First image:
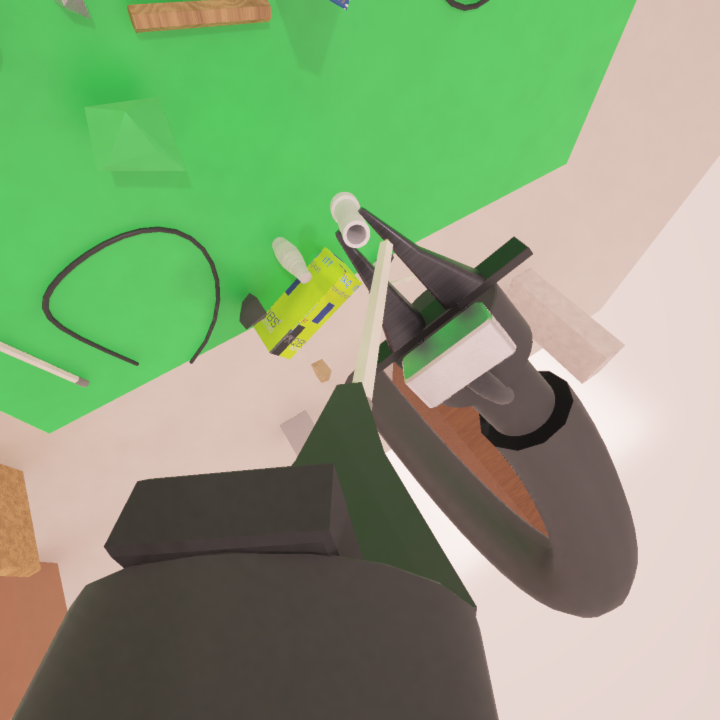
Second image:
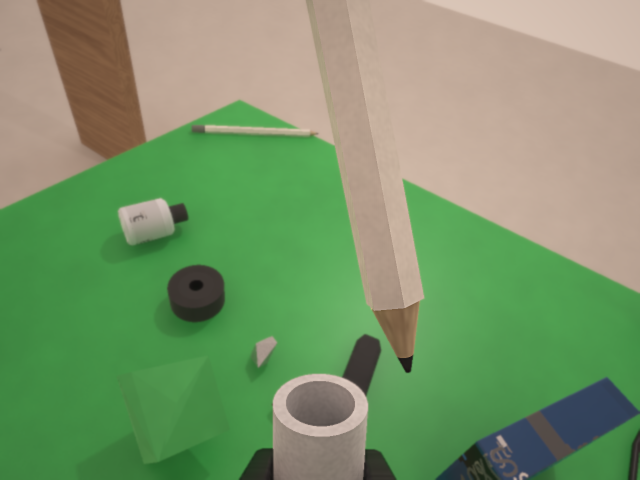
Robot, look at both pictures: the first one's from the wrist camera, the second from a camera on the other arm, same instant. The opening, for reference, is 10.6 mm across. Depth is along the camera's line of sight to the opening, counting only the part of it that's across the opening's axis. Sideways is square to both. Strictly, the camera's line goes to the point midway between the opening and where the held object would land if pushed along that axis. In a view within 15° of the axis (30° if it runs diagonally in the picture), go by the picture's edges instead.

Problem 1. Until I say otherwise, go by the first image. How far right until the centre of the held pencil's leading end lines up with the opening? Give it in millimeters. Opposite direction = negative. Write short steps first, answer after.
Leading end at (387, 239), opening at (356, 234)
Gap along the axis ≈ 11.4 mm
Pushed straight in, it lands at (382, 231)
Its miss has a component of 24.5 px right
Scale that way ≈ 1.94 px/mm
Offset = 24.5 / 1.94 = 12.6 mm
Answer: -12.6
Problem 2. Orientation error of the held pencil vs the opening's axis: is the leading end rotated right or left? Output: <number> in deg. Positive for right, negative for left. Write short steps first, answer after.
Leading end at (387, 239)
50 mm back along its center line: (378, 289)
If it were straight, that would be at (414, 286)
The difference has a component of 33.4 px left
At about 2.51 px/mm, that's 33.4 / 2.51 = 13.3 mm
Its back end leans asin(13.3 / 50) = 15° that way, so its leading end points right
Answer: 15
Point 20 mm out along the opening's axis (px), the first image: (363, 249)
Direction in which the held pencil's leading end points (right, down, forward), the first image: [0.12, -0.64, 0.76]
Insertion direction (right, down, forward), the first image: [-0.17, -0.61, 0.77]
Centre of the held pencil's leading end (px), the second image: (408, 371)
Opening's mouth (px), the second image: (320, 401)
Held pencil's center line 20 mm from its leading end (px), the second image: (378, 215)
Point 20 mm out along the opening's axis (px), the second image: (324, 280)
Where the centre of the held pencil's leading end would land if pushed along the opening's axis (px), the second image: (400, 445)
